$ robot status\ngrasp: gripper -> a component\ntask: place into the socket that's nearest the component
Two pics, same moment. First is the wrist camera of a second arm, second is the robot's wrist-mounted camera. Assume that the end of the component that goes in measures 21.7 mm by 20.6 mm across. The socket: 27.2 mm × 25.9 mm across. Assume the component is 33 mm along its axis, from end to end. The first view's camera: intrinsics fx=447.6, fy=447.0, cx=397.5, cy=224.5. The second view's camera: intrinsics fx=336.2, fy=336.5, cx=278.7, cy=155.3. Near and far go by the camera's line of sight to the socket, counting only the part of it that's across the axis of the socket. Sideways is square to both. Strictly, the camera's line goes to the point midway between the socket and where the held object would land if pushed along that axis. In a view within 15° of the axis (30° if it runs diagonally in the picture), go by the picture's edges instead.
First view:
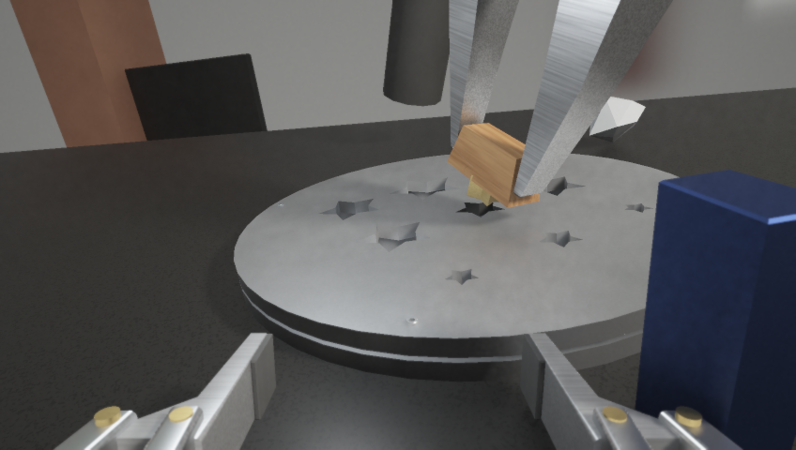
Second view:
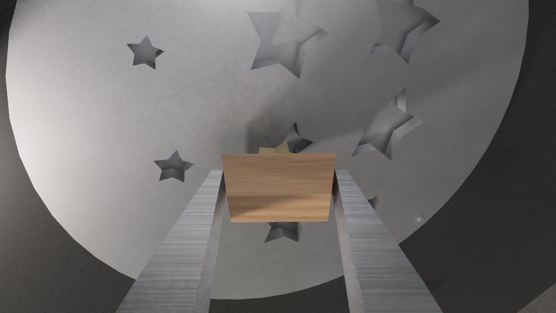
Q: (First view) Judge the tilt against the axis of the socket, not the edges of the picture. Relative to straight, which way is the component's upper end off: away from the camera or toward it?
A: Its upper end is off toward the camera.
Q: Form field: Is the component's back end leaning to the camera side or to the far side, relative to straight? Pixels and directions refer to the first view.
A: The back end leans 10° to the camera side.
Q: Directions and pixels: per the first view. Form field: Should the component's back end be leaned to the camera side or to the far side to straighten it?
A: The back end should be leaned 10° to the far side.
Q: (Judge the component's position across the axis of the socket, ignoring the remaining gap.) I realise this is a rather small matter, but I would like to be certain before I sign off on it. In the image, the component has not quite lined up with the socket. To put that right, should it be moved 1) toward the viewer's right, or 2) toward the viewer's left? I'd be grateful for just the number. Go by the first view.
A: 2
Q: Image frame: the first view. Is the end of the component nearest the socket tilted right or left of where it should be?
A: left
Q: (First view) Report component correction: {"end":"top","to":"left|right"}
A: {"end":"top","to":"left"}
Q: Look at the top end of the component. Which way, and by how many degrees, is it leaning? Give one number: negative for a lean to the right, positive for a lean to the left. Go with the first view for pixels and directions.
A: -15°
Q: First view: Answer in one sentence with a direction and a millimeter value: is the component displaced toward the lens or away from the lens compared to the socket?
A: It is displaced 6.1 mm toward the lens.
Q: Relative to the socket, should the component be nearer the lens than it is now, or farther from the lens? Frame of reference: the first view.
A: Farther
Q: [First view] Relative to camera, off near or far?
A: Near
